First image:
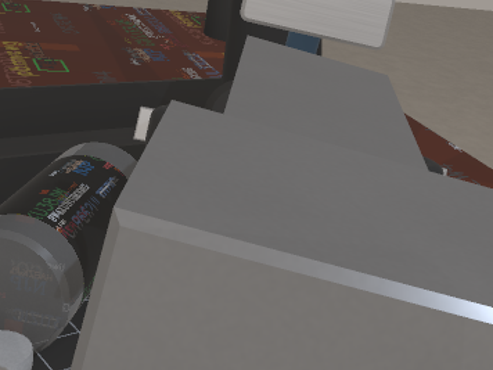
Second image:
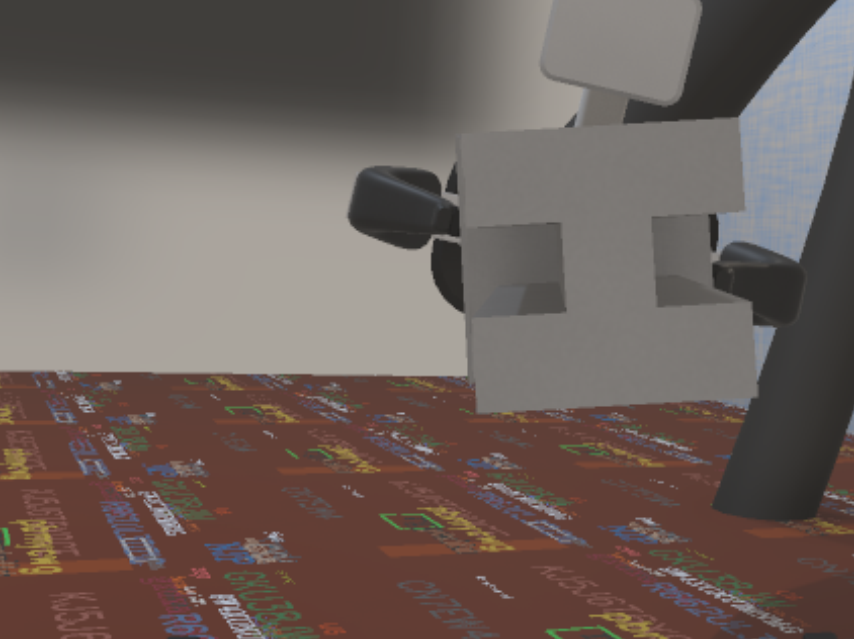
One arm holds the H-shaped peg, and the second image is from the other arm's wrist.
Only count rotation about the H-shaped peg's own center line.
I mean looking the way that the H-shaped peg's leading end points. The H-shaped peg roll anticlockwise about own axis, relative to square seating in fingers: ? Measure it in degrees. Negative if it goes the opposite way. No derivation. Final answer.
-16
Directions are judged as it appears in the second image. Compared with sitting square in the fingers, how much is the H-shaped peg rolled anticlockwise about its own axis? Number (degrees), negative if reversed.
16
